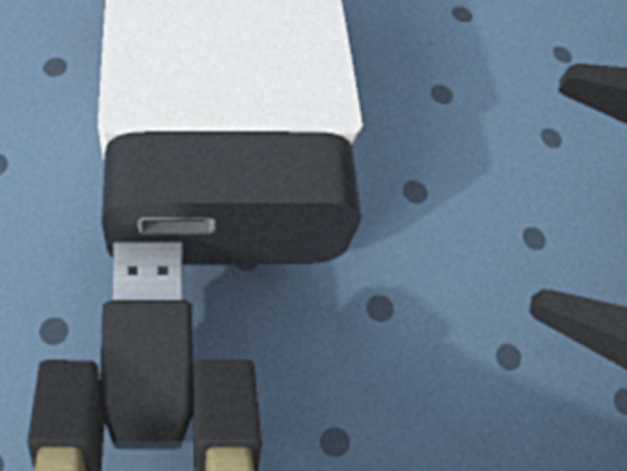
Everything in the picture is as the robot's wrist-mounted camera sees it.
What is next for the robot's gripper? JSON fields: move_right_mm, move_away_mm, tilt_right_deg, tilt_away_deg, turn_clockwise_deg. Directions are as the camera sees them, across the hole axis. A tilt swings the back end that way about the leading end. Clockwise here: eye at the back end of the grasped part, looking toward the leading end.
{"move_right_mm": 5.1, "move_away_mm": -5.7, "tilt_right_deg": 0, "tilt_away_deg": 0, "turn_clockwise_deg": 0}
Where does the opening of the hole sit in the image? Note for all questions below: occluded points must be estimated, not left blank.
[176, 225]
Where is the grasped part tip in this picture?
[148, 246]
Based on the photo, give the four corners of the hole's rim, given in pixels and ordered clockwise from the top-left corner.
[140, 219], [213, 219], [212, 232], [141, 232]
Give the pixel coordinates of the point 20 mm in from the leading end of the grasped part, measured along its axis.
[147, 352]
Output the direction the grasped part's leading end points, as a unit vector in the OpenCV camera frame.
[-0.01, -0.91, 0.41]
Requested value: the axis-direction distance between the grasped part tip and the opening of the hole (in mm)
1
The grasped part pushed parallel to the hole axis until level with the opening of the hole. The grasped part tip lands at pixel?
[148, 239]
